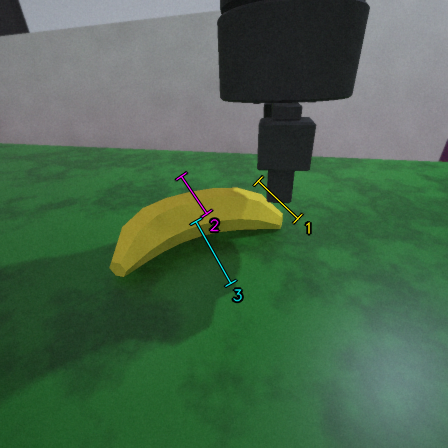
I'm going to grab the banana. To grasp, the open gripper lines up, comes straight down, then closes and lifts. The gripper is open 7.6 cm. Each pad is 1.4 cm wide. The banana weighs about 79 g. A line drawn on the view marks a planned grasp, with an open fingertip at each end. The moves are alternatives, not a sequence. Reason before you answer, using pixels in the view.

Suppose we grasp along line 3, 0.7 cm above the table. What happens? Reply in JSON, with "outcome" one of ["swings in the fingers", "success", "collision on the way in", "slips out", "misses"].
Open fingertips: (196, 221) and (230, 283)
Way in: a finger hits the banana at (191, 193).
Answer: {"outcome": "collision on the way in"}

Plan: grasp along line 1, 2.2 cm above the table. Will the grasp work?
Open fingertips: (258, 181) and (297, 218)
Way in: clear.
Between the pads: nothing. They close 0.2 cm short of it.
Answer: No.
